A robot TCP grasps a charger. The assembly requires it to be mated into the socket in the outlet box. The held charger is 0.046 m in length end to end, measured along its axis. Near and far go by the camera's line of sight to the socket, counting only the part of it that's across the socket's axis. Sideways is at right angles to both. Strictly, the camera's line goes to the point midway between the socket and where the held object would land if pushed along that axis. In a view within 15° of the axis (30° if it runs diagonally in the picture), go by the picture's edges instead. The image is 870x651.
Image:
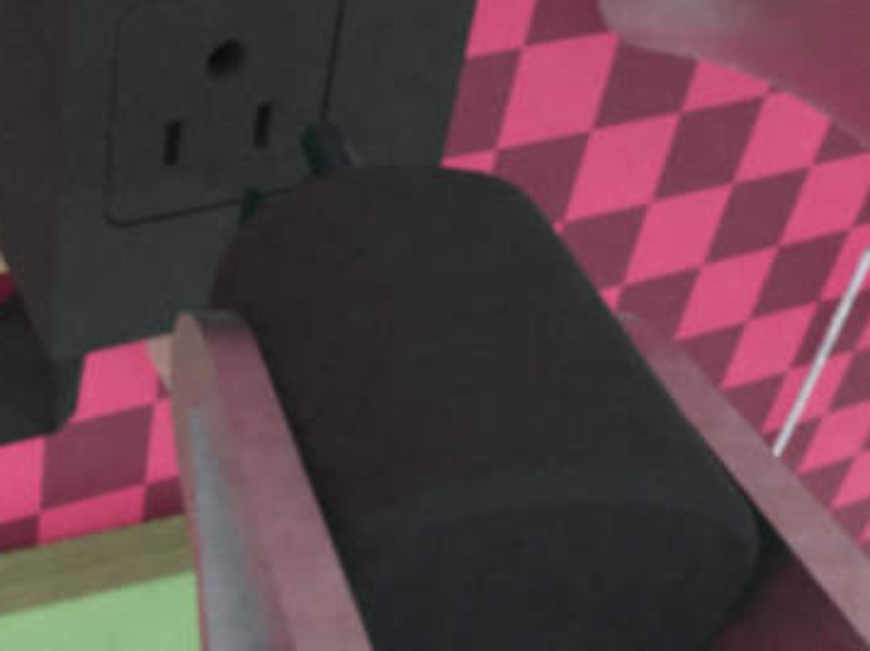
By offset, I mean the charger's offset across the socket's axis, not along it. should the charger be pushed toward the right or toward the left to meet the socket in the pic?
toward the left
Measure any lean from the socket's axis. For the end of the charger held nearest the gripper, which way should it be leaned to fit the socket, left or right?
right
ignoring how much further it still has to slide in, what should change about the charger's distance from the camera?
make it closer
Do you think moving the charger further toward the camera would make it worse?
No
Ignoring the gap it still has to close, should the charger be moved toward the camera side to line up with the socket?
Yes
